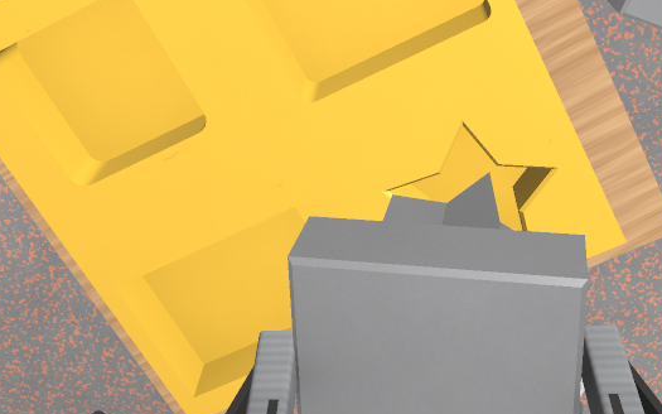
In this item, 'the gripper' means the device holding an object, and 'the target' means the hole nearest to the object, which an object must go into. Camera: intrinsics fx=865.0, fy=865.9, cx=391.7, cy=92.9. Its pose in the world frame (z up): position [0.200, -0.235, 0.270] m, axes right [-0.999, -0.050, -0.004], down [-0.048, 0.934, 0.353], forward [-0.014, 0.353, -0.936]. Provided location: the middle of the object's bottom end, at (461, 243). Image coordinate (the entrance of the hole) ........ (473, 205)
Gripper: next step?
Swing the object's back end 9° right, pivoting on its leading end. Turn it 26° counterclockwise, as seen from its back end. Move the object 4.6 mm right and 15.8 mm away from the camera. Then guide it straight in.

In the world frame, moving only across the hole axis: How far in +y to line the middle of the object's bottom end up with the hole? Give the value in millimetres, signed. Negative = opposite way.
+14.5

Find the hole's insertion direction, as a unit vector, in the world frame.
[0.00, 0.00, -1.00]

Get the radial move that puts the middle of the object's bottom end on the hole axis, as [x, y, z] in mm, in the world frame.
[-7.9, 14.5, 0.0]

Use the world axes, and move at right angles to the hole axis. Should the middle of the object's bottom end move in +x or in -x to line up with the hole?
-x

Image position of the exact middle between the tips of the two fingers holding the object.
(438, 343)

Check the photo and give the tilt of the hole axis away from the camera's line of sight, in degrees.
28

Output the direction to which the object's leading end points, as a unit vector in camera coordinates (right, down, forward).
[0.17, -0.34, 0.92]

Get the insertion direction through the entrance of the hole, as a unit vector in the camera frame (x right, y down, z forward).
[0.00, -0.35, 0.94]

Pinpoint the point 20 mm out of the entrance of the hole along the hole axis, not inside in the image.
(479, 241)

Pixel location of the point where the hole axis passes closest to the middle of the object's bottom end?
(490, 300)

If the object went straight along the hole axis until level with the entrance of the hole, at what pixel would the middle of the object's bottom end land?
(449, 157)
